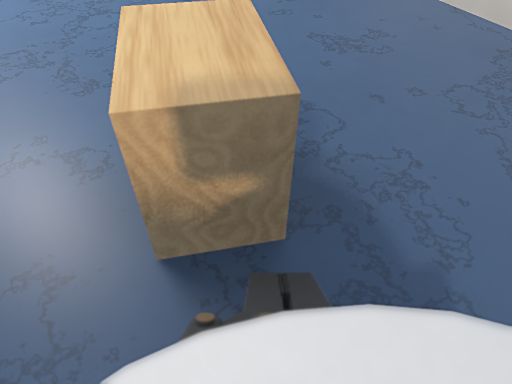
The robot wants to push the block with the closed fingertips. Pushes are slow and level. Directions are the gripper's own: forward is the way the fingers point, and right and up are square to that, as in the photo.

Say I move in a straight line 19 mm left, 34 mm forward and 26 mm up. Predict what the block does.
It slides along with almost no turn.
